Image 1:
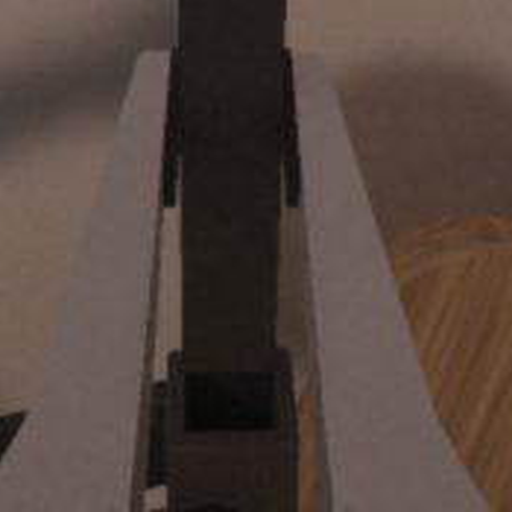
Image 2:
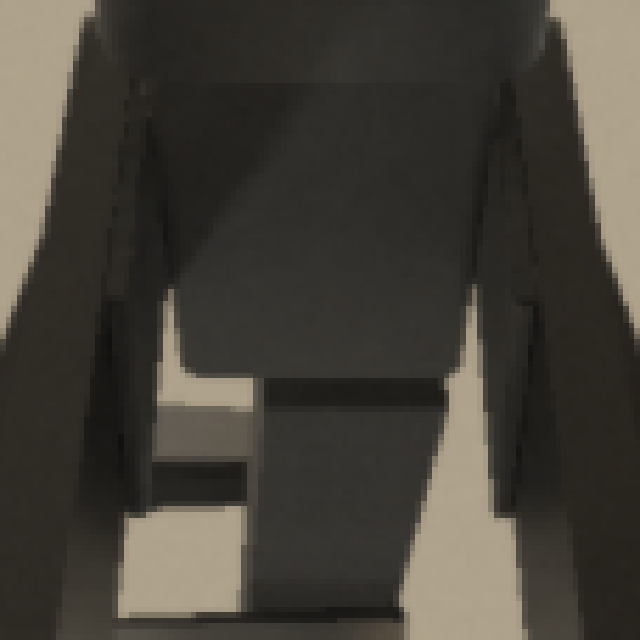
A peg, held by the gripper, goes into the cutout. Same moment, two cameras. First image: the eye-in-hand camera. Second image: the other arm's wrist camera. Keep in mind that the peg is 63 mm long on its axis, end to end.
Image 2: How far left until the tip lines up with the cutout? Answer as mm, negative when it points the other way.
+1.9

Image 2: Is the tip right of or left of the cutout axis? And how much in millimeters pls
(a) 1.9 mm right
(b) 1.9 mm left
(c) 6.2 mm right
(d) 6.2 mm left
a

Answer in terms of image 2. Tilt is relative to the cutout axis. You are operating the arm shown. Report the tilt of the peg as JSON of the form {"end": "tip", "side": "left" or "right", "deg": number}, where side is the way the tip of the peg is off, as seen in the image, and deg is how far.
{"end": "tip", "side": "right", "deg": 3}

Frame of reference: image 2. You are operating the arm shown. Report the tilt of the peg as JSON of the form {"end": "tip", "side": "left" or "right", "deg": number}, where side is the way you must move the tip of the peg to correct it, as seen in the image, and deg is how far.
{"end": "tip", "side": "left", "deg": 3}

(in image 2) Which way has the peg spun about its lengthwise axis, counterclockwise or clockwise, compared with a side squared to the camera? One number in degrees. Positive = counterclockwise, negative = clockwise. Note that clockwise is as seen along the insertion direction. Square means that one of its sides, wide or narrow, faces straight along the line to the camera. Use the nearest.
-10

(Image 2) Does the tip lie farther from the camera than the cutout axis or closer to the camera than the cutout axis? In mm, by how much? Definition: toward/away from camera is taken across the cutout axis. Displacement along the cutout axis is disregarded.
closer, 0.2 mm

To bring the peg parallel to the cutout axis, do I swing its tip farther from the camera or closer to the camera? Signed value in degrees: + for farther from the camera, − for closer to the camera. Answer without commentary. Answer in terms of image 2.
0
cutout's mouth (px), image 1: (230, 394)
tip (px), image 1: (228, 334)
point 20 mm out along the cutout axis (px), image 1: (231, 258)
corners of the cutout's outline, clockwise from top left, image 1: (184, 360), (273, 358), (280, 430), (184, 432)
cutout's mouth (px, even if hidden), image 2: (321, 262)
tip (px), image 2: (353, 328)
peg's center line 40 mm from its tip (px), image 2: (314, 583)
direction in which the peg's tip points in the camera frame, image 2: [0.06, -0.52, -0.85]
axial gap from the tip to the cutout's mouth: 7.2 mm
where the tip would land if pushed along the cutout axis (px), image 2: (355, 265)
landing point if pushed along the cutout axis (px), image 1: (228, 381)

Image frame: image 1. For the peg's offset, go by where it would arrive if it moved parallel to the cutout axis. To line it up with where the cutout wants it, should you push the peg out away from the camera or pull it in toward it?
Pull in

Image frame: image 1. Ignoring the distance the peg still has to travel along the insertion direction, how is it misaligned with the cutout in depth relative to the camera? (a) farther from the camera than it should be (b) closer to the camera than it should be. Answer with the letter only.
a
